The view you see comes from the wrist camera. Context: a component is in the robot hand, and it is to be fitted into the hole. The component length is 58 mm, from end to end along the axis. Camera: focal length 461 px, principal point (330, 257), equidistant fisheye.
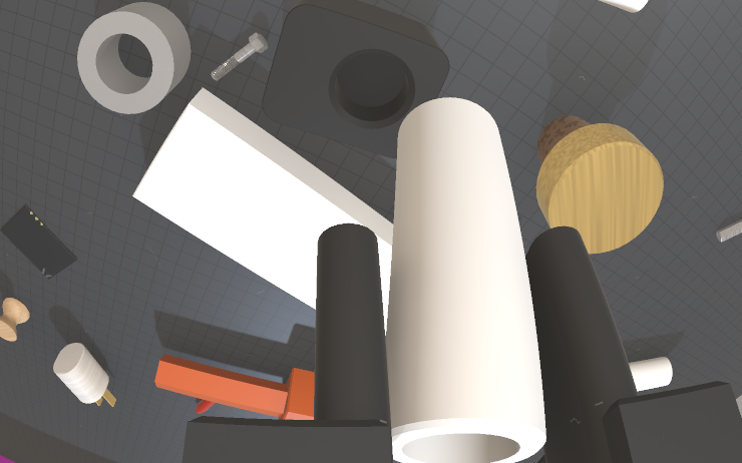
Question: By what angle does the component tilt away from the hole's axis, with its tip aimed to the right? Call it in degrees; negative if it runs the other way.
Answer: +7
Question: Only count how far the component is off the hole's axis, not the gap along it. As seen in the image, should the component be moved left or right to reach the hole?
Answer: Left
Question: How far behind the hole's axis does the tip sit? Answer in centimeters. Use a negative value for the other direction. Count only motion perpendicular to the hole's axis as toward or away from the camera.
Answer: -0.2
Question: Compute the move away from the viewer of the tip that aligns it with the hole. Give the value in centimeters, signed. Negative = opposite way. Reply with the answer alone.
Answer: +0.2
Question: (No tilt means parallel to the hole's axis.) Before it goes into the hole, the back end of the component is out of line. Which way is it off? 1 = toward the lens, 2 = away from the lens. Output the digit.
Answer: 2
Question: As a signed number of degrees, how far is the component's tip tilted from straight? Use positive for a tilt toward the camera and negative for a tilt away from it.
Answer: +9°
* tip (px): (448, 141)
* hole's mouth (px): (372, 90)
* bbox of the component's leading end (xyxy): [397, 97, 499, 180]
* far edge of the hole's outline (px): (380, 122)
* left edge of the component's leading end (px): (398, 147)
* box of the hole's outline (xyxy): [334, 54, 409, 123]
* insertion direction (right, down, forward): [0.05, -0.64, 0.76]
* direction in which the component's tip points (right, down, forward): [0.13, -0.77, 0.63]
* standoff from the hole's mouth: 4.5 cm
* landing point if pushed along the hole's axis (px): (421, 72)
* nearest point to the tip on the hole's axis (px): (377, 165)
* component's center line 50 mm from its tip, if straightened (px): (515, 351)
